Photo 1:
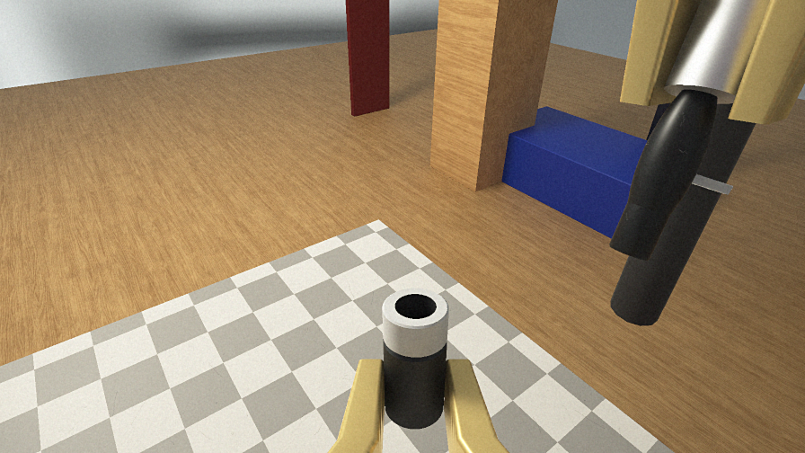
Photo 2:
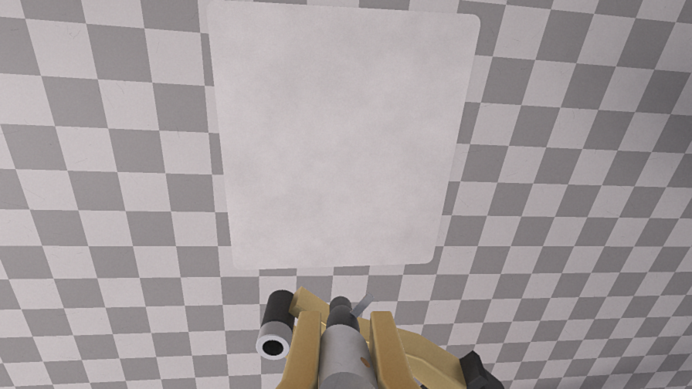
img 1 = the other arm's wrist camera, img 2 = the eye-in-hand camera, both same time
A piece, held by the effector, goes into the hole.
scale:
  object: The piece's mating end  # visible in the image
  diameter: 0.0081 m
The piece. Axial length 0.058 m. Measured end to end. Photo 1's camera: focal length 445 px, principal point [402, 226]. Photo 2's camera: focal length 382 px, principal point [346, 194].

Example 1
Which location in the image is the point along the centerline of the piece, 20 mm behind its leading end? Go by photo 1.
[669, 160]
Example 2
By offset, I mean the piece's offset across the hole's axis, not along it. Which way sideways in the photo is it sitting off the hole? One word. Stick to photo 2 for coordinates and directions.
right
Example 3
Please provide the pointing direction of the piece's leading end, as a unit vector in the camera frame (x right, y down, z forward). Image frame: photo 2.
[-0.05, -0.05, 1.00]
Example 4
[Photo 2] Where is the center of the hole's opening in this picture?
[272, 347]
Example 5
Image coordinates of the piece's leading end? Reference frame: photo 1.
[628, 253]
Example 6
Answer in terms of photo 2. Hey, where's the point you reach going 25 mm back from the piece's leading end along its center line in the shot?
[343, 335]
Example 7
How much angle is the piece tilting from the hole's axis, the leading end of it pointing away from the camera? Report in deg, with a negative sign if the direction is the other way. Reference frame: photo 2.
21
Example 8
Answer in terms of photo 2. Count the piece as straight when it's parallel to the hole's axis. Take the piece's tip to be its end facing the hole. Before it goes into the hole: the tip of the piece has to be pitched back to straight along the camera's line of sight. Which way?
Toward the lens
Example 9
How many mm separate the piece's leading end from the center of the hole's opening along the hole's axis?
13.1 mm
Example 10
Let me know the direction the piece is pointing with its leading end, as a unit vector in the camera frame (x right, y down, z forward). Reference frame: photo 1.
[-0.30, 0.93, 0.22]
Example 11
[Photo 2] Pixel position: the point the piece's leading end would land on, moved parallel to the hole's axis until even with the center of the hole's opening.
[340, 284]
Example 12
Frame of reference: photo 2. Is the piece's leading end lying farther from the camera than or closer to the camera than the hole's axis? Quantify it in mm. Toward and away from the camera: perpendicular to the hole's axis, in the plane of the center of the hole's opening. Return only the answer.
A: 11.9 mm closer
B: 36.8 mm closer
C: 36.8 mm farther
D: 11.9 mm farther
B
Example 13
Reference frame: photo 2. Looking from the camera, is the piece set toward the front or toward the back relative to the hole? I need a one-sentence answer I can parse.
It is set toward the front.
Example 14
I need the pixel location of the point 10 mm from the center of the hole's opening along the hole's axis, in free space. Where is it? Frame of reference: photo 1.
[416, 266]
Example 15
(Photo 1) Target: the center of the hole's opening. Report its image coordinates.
[415, 305]
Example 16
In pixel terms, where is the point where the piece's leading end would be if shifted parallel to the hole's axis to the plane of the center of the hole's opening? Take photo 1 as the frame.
[615, 304]
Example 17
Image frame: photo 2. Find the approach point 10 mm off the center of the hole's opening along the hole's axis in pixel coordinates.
[268, 367]
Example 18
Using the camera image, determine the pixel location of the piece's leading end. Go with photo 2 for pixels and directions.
[340, 306]
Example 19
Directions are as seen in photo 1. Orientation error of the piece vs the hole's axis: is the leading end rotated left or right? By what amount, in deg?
13° left
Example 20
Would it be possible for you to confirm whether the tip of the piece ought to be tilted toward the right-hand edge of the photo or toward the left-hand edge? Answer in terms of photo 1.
It ought to be tilted toward the right-hand edge.
